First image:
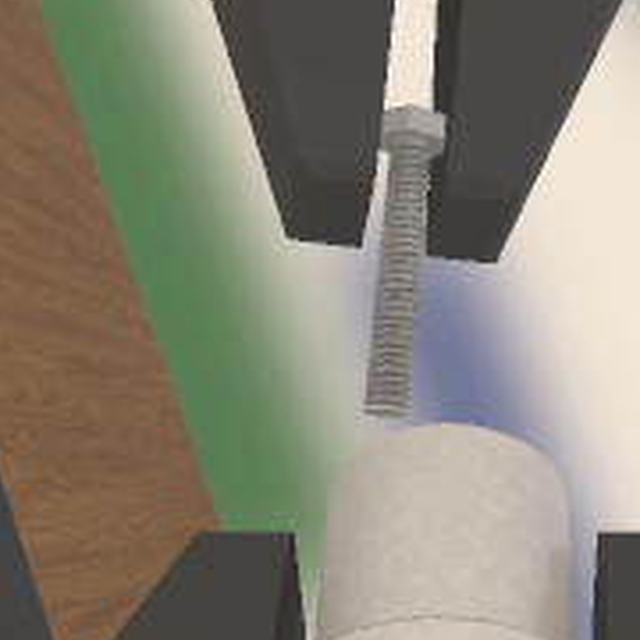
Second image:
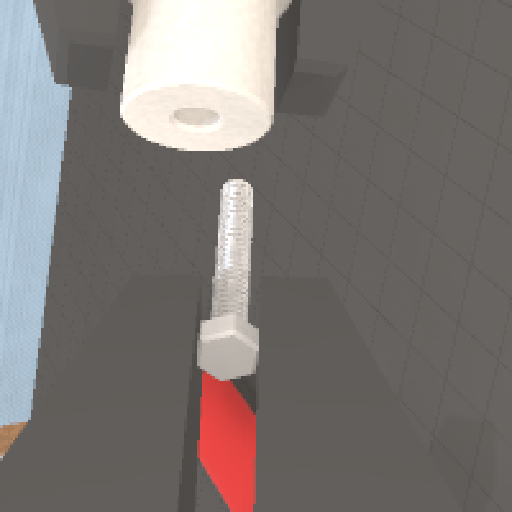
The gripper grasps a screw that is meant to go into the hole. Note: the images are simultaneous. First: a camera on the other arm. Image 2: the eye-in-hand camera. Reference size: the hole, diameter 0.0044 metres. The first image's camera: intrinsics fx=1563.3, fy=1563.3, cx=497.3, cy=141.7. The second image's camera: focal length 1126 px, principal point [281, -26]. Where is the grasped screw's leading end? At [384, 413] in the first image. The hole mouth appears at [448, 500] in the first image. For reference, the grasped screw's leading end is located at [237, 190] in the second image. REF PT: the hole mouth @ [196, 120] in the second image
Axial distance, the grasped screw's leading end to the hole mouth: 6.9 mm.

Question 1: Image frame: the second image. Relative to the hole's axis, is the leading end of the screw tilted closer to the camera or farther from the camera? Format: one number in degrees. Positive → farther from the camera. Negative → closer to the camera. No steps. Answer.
30

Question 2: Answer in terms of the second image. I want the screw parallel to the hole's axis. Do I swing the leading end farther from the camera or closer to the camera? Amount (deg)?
30 deg closer

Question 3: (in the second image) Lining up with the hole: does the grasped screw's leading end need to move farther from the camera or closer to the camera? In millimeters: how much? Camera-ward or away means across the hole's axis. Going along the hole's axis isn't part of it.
0.2 mm closer

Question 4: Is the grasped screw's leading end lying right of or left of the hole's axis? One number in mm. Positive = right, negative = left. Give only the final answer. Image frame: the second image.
4.3
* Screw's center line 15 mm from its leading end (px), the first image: [406, 197]
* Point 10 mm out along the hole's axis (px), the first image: [452, 382]
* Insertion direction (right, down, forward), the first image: [0.00, 0.60, -0.80]
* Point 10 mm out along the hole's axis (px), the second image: [187, 219]
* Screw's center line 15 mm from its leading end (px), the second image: [230, 303]
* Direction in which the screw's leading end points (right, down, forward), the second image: [0.00, -0.43, 0.90]
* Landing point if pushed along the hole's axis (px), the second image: [241, 123]
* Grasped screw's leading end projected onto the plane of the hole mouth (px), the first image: [378, 497]

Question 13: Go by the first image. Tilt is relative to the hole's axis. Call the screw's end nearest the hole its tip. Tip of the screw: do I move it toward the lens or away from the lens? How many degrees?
Toward the lens, 30°

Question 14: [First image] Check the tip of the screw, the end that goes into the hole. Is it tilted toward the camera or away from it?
Away from it

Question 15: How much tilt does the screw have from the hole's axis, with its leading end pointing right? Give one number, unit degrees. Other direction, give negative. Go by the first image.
-2
